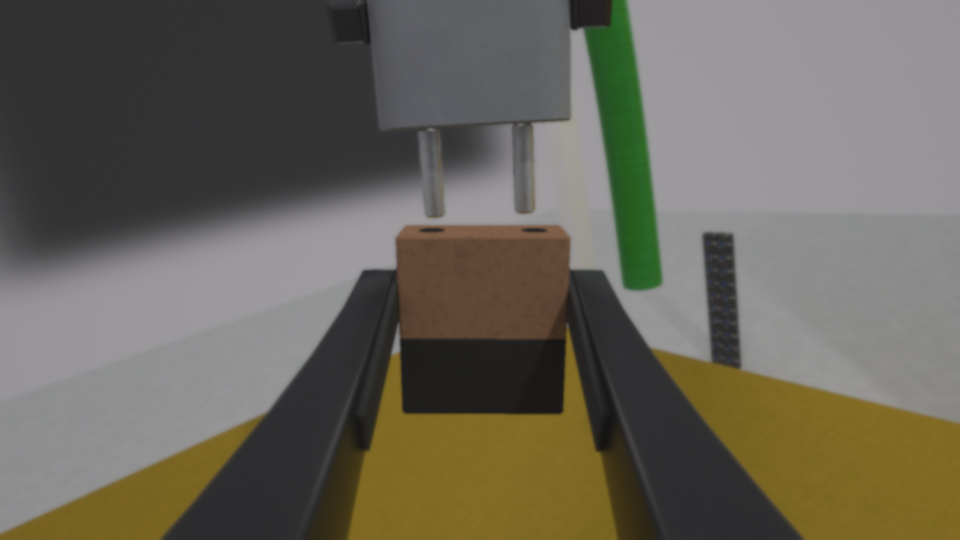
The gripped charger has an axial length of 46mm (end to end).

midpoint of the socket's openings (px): [483, 230]
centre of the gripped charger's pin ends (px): [479, 214]
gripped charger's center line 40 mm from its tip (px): [469, 7]
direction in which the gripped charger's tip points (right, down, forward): [0.05, 0.96, 0.26]
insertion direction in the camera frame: [0.00, 0.97, 0.25]
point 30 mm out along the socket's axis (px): [483, 57]
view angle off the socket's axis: 80°

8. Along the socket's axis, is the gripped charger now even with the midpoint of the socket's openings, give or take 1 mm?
yes
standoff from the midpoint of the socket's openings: 1 mm
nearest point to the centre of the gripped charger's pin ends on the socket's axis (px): [483, 226]
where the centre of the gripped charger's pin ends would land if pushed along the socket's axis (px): [479, 218]

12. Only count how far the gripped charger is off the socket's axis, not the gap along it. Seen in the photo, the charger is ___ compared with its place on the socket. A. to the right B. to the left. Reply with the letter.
B

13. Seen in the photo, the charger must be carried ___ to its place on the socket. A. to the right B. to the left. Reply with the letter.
A

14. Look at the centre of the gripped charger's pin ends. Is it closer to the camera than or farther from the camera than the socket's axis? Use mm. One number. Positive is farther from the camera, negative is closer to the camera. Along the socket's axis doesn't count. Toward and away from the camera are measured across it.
+14

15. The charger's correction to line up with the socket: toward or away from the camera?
Toward

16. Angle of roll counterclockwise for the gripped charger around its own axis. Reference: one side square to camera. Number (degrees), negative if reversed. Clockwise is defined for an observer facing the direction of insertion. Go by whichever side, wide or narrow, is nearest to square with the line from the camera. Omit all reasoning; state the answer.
-2
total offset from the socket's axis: 14 mm
